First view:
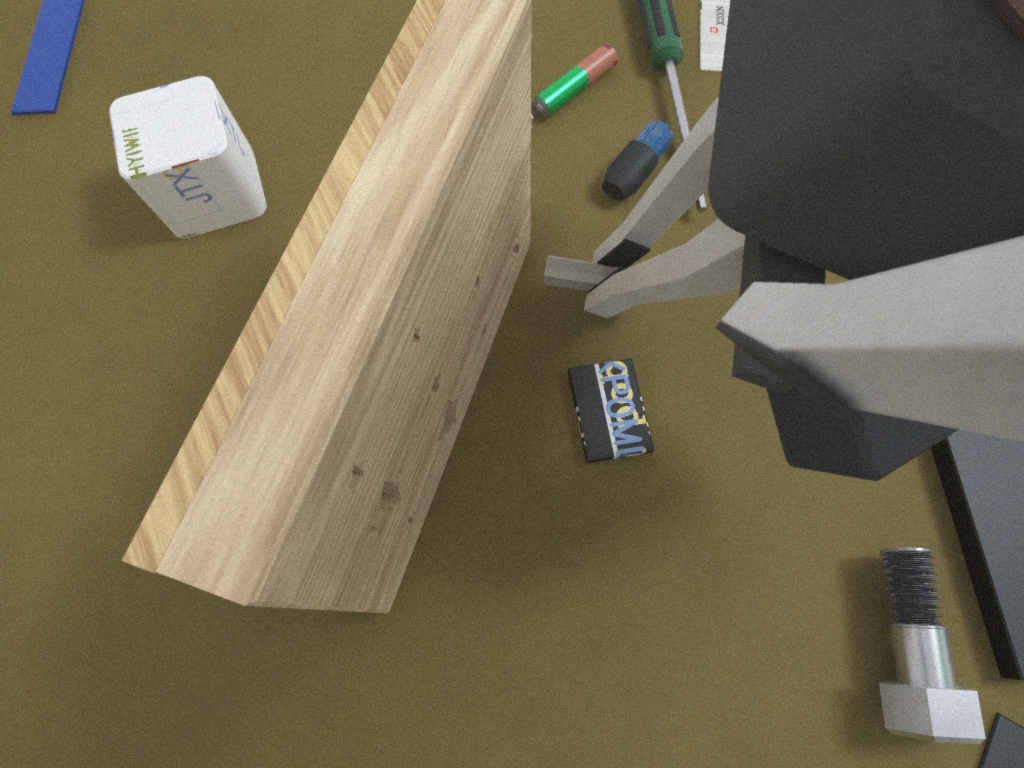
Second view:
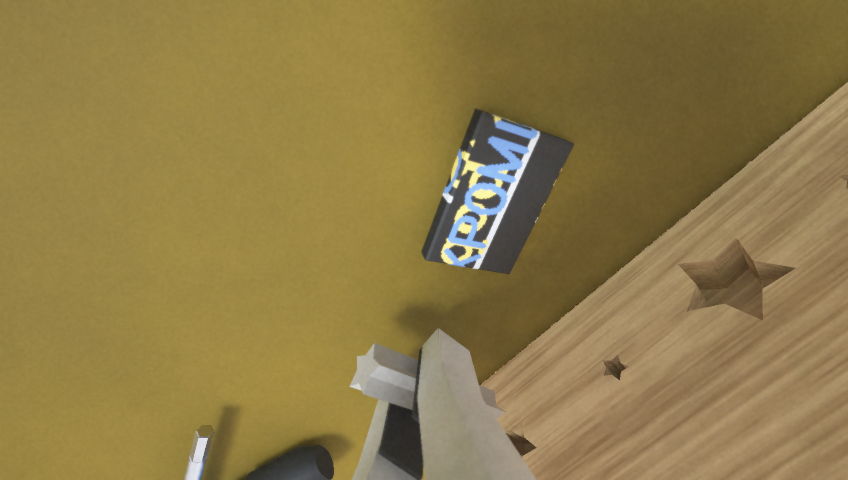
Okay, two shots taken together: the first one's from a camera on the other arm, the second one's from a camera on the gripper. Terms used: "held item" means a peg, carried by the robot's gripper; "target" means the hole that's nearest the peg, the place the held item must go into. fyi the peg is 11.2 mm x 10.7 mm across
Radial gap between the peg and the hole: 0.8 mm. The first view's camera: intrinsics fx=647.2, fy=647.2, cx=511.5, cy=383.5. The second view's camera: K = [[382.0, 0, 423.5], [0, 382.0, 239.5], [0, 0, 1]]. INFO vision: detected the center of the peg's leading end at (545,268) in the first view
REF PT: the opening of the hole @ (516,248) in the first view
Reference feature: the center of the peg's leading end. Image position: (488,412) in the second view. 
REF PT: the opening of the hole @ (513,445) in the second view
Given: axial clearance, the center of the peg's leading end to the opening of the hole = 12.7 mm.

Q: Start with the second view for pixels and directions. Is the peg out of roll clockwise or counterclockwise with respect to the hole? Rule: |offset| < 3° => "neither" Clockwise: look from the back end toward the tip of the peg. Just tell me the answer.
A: neither
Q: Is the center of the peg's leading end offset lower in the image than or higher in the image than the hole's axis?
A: higher
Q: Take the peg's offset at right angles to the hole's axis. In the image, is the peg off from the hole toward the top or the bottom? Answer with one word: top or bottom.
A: top
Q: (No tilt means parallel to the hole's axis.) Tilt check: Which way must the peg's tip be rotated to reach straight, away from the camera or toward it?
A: The tip must be rotated 4° away from the camera.
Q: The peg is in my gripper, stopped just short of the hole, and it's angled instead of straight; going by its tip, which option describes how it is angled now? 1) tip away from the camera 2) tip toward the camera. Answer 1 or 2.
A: 2
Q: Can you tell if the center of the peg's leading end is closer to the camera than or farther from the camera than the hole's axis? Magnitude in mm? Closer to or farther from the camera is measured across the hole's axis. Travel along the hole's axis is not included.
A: 2.0 mm farther
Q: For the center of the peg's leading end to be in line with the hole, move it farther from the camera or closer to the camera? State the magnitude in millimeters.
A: 2.0 mm closer
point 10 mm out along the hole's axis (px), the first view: (541,255)
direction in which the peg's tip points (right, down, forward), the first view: [-0.98, -0.17, 0.10]
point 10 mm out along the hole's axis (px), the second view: (493,435)
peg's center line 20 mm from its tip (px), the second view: (435,393)
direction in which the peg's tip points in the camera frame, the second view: [0.74, 0.46, 0.49]
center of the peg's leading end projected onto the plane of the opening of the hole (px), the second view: (513,427)
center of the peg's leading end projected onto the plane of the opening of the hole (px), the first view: (514,259)
